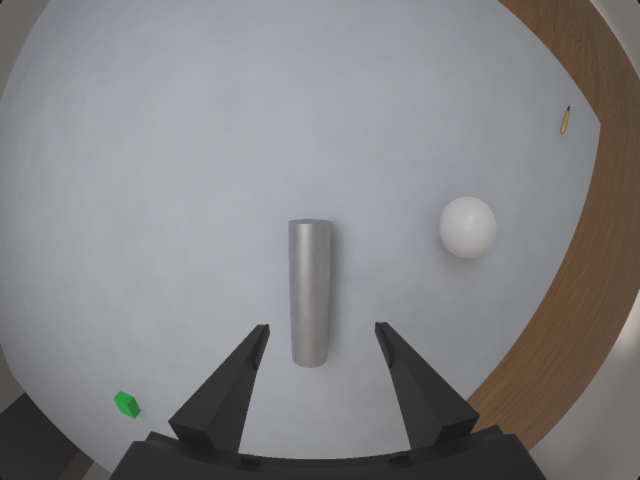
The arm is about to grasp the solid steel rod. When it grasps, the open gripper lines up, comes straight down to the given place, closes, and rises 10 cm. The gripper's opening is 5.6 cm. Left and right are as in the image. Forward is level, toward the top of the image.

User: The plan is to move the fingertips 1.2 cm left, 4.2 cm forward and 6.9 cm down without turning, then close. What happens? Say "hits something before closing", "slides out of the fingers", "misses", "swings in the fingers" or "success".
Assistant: swings in the fingers
